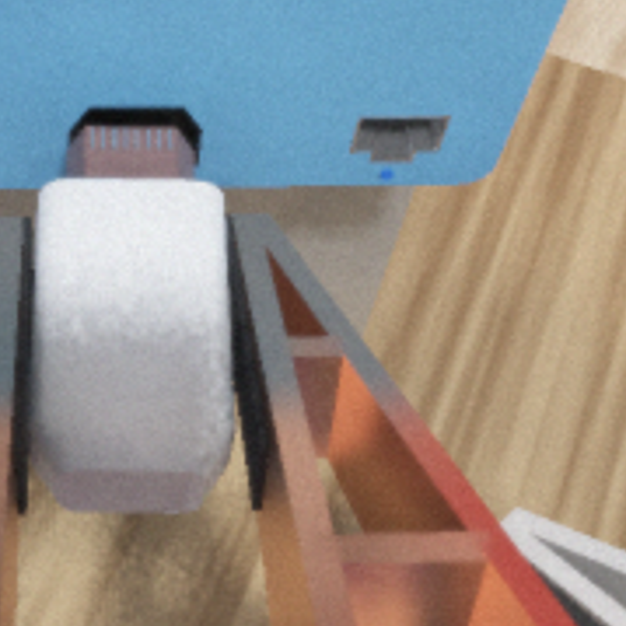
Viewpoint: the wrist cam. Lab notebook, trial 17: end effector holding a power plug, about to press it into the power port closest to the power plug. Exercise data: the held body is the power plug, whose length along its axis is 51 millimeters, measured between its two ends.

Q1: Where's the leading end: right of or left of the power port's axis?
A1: Left
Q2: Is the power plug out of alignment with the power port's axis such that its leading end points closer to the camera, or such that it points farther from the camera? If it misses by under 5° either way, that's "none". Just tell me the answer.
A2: none
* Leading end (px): (130, 153)
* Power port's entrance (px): (135, 136)
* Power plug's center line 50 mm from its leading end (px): (130, 485)
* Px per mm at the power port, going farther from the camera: 4.5
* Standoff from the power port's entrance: 3.7 mm
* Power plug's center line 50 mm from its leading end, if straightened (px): (143, 488)
